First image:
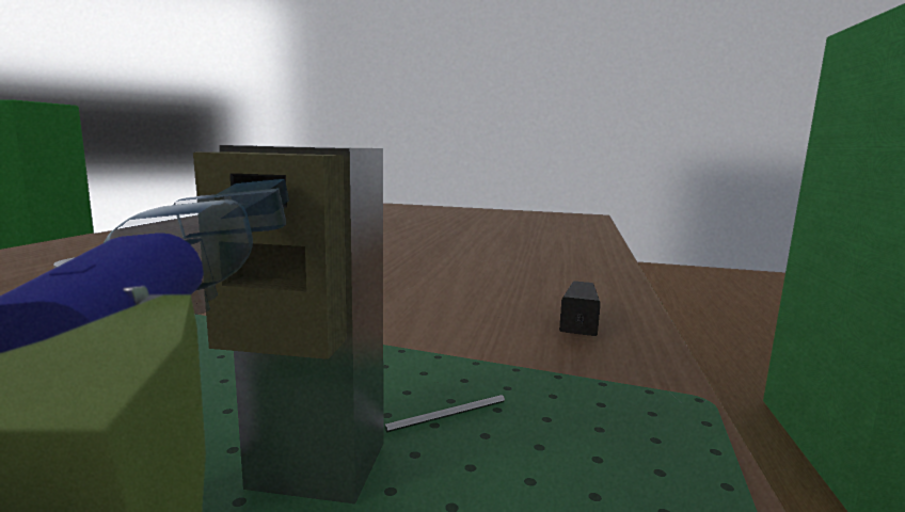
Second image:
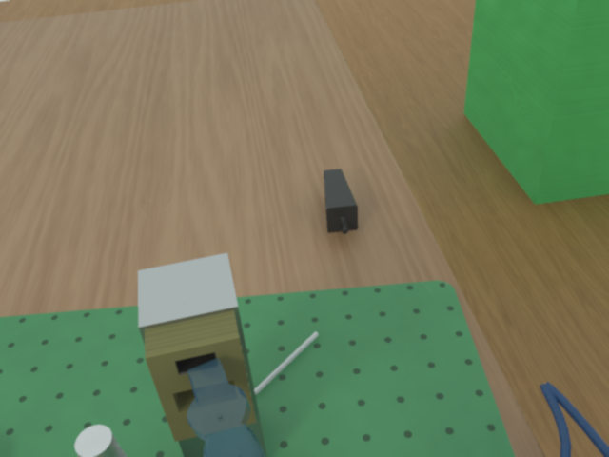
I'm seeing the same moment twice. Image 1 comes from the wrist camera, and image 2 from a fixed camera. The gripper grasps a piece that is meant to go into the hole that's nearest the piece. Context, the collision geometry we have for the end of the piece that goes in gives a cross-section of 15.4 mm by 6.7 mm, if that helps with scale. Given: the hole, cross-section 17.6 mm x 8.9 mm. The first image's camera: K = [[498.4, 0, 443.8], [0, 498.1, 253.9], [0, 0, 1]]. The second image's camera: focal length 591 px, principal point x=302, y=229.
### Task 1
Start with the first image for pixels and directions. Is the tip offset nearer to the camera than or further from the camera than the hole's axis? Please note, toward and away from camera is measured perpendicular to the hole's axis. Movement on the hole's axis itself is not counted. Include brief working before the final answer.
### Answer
The first image: tip at x=263, y=191, hole at x=258, y=190
The second image: tip at x=204, y=367, hole at x=196, y=363
Let g be the gap along the axis, d the offset away from the first image's camera, and s the offset downward in the first image
s ≈ 0.6 mm
In the first image it looks -1.4 mm out along the axis: 0.49 g + 0.87 d = -1.4
In the second image it looks 2.1 mm out along the axis: 0.75 g + 0.19 d + 0.63 s = 2.1
Solving: g = 3.2 mm, d = -3.4 mm
So: nearer
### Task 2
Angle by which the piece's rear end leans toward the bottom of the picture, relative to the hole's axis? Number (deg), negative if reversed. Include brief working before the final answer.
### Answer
Tip at x=263, y=191
50 mm back along its center line: x=183, y=245
If it were straight, that would be at x=145, y=211
The difference has a component of 40.0 px toward the bottom of the picture
At about 4.73 px/mm, that's 40.0 / 4.73 = 8.5 mm
Its rear end leans asin(8.5 / 50) = 10° that way, so its tip points toward the top of the picture
So: 10
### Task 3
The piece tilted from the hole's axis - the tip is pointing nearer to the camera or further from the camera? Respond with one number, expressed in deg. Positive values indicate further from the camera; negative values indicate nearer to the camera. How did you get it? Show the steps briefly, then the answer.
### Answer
Tip at x=263, y=191
50 mm back along its center line: x=183, y=245
If it were straight, that would be at x=145, y=211
The difference has a component of 24.6 px nearer to the camera
At about 4.14 px/mm, that's 24.6 / 4.14 = 5.9 mm
Its rear end leans asin(5.9 / 50) = 7° that way, so its tip points further from the camera
So: 7
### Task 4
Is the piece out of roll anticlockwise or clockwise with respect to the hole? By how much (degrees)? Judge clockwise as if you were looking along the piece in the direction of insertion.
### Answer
anticlockwise, 6°
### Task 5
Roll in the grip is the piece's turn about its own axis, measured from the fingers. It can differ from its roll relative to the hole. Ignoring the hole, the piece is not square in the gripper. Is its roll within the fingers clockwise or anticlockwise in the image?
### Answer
Anticlockwise
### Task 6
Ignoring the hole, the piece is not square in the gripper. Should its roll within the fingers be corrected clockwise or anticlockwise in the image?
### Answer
Clockwise
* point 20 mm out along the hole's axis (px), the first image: x=221, y=196
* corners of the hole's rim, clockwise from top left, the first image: x=231, y=175, x=283, y=177, x=285, y=205, x=233, y=203
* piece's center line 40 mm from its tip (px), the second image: x=229, y=444
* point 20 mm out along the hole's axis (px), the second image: x=200, y=398
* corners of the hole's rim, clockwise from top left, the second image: x=176, y=361, x=213, y=353, x=216, y=365, x=180, y=374
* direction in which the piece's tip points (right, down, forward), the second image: [-0.37, -0.66, 0.66]
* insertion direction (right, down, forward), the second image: [-0.22, -0.59, 0.78]
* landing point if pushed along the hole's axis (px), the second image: x=204, y=362
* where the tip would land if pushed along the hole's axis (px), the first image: x=268, y=190
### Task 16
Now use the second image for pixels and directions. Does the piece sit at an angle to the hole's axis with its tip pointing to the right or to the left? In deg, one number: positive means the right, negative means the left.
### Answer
-9
